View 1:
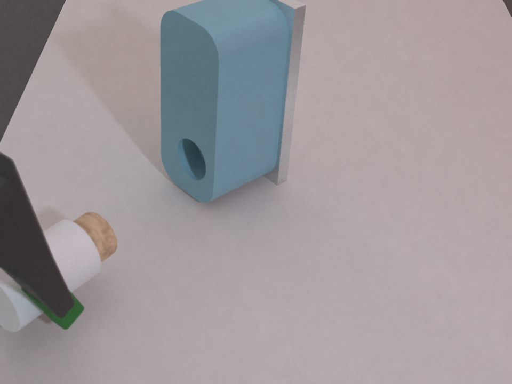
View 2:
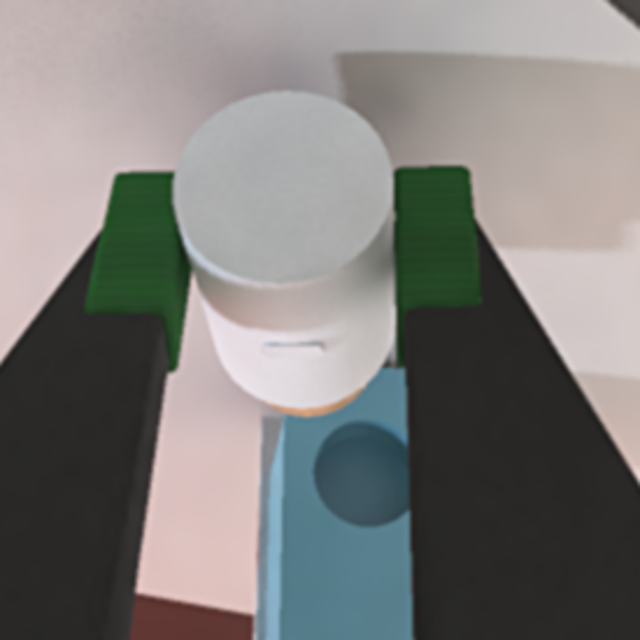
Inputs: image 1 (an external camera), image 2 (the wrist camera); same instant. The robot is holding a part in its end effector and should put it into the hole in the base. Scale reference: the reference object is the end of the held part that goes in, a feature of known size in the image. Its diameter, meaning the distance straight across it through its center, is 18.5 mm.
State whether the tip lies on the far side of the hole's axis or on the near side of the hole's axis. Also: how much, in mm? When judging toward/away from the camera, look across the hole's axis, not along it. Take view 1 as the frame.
near side, 10.5 mm
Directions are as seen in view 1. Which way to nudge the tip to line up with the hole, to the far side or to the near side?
far side
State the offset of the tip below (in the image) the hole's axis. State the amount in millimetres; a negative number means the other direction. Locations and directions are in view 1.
11.1
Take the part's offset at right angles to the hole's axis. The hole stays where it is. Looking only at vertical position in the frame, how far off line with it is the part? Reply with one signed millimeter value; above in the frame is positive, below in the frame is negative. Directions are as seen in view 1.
-11.1 mm
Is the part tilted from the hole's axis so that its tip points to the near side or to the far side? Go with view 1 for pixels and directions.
far side
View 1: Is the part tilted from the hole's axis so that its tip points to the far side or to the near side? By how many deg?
far side, 5 degrees
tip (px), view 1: (100, 232)
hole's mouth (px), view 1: (191, 159)
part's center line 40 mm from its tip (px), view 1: (15, 290)
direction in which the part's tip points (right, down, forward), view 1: [0.63, -0.47, 0.62]
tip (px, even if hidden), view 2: (309, 354)
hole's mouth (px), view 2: (367, 472)
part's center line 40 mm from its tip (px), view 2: (288, 217)
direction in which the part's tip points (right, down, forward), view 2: [0.00, 0.50, 0.87]
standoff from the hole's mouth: 56.2 mm
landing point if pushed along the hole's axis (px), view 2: (280, 466)
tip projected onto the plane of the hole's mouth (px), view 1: (214, 177)
